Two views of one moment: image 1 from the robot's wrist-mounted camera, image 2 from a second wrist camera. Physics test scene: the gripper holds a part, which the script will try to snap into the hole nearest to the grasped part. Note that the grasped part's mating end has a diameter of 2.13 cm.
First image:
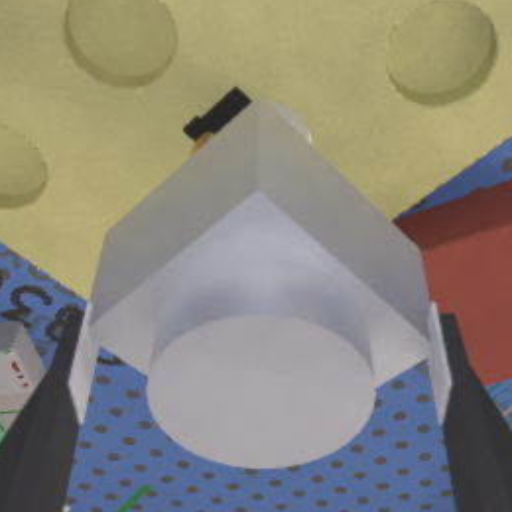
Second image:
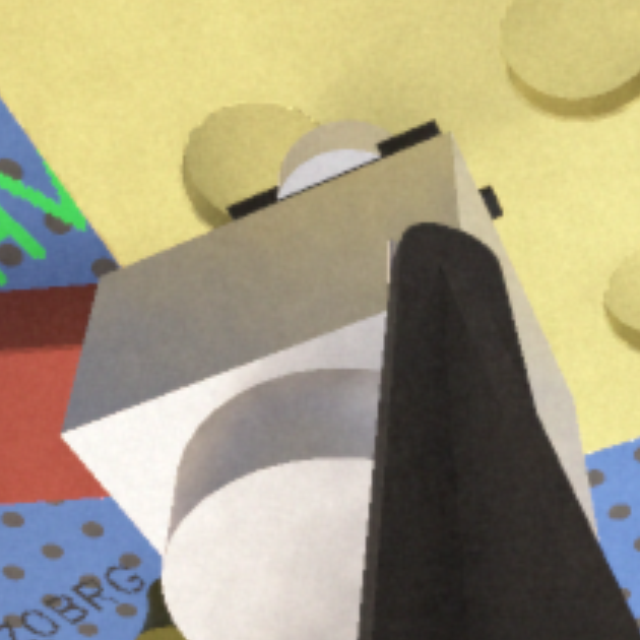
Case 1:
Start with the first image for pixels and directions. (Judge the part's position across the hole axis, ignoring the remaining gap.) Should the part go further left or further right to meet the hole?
right
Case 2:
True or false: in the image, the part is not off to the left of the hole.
False
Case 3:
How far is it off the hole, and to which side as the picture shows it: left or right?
4.0 mm to the left
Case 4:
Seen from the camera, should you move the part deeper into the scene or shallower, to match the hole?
Deeper
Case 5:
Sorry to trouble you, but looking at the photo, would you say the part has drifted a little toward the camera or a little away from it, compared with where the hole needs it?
toward
